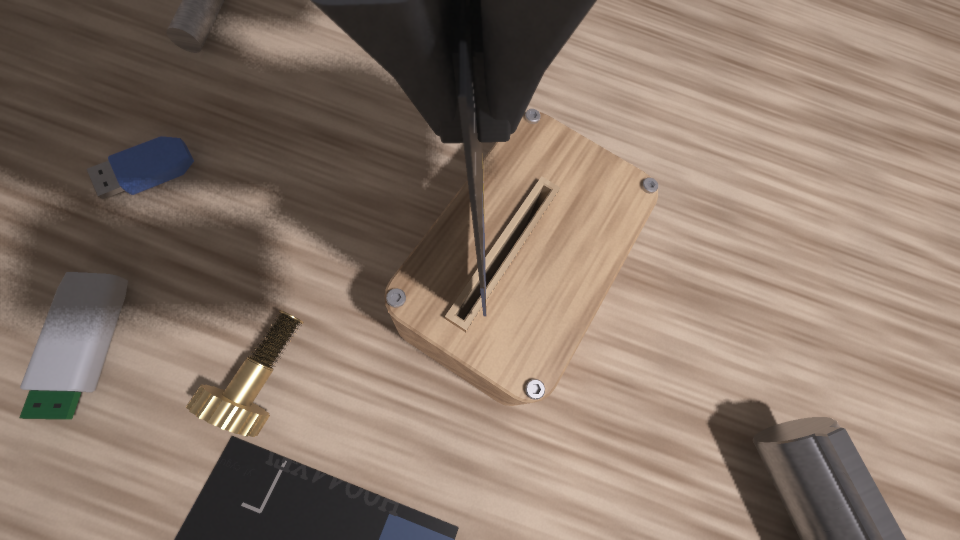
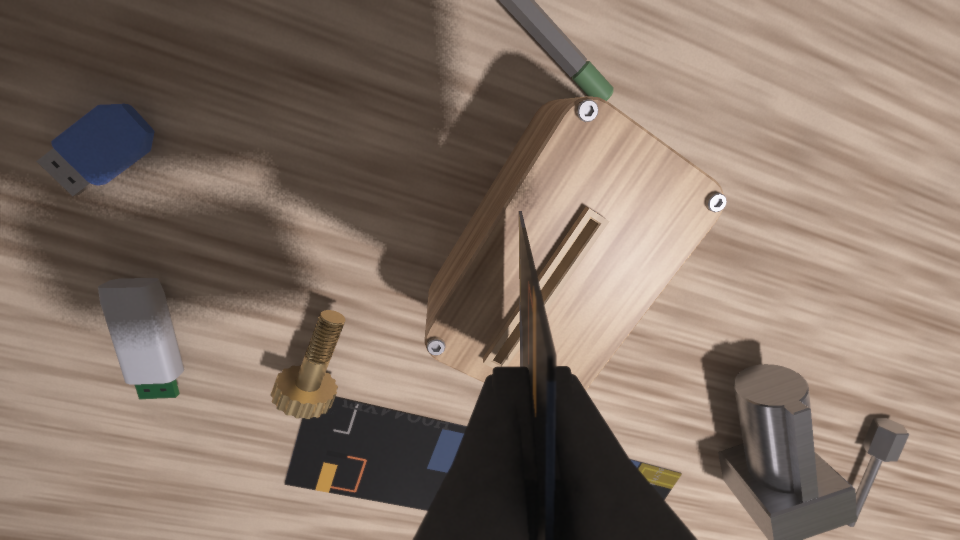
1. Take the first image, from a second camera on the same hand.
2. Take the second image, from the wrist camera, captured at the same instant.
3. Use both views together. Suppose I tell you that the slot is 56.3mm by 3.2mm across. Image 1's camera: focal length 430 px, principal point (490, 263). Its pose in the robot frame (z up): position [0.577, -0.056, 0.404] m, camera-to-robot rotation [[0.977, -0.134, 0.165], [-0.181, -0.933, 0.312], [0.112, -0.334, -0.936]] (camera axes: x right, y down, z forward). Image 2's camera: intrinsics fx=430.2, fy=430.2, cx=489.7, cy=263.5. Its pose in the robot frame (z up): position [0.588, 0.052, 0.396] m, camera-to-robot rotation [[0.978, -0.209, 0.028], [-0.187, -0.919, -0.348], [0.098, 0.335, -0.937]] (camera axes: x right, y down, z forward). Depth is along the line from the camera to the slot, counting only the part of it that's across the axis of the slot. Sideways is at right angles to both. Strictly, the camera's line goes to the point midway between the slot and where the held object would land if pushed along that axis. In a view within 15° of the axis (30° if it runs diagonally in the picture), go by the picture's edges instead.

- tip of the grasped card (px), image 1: (483, 234)
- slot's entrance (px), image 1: (506, 247)
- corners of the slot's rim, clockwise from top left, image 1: (543, 184), (551, 188), (464, 320), (455, 314)
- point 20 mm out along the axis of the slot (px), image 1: (517, 221)
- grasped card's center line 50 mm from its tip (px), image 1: (475, 126)
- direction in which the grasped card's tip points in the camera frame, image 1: [0.02, 0.39, 0.92]
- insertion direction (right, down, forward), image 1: [-0.11, 0.33, 0.94]
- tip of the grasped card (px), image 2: (520, 299)
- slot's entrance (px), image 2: (543, 295)
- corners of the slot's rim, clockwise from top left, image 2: (590, 218), (599, 224), (501, 365), (492, 361)
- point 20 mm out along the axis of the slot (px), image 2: (559, 325)
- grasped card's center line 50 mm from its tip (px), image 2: (530, 392)
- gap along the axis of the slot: 5.7 mm
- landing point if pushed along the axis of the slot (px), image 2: (517, 291)
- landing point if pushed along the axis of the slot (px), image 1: (481, 241)
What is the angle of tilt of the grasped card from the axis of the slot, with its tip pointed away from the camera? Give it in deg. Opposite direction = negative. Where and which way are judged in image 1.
-1.3
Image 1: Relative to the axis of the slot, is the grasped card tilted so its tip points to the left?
no
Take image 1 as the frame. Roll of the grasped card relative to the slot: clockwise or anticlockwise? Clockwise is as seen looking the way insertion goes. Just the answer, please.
anticlockwise
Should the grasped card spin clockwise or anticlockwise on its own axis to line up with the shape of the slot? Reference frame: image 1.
clockwise
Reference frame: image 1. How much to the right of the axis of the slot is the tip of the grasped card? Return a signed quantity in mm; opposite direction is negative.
-8.5
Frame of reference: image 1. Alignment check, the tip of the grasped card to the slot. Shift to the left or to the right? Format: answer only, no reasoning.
right
